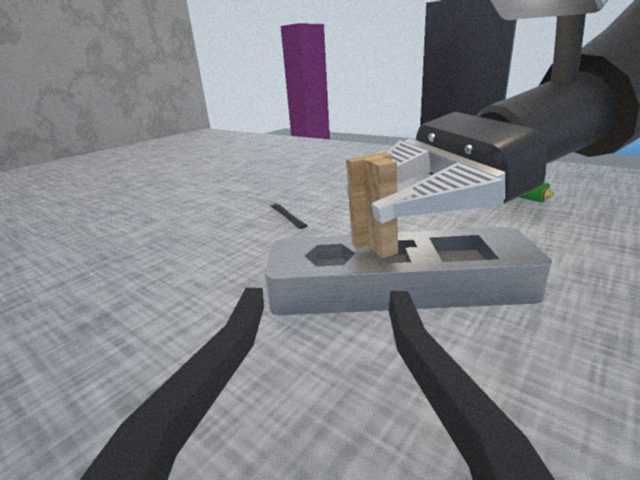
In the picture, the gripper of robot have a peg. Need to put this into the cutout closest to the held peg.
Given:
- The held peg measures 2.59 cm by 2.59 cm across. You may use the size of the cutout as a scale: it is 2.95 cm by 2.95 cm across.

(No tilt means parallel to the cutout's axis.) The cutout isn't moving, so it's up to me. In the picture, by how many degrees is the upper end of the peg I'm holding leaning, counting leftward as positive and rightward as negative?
2°
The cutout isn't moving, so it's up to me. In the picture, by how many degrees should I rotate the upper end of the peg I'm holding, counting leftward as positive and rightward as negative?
-2°
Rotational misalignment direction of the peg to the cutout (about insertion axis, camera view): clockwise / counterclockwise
counterclockwise
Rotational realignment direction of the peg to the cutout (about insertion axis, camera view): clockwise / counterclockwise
clockwise
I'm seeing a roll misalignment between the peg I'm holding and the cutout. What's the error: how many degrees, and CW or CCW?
21° CCW
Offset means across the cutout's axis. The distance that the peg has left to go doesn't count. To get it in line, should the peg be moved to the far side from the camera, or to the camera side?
To the far side from the camera, 2.1 mm.
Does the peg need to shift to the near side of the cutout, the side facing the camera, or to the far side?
far
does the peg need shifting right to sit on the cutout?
yes
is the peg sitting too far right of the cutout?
no
